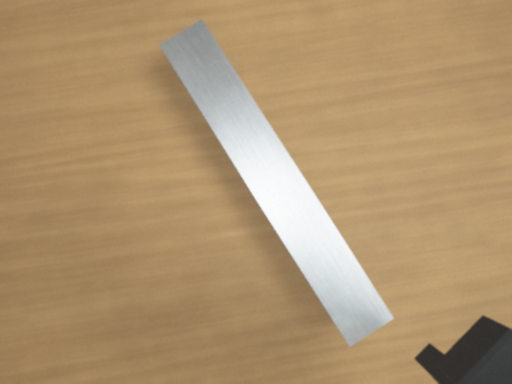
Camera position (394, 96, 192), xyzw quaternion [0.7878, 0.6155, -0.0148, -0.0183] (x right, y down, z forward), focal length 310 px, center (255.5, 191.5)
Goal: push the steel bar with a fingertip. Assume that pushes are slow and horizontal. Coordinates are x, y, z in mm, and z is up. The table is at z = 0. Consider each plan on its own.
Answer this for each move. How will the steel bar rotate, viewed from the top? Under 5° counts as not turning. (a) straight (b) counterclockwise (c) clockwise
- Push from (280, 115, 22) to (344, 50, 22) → b
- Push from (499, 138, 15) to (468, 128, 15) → a
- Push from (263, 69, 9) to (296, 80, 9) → a
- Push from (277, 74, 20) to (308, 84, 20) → a
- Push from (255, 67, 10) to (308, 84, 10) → a
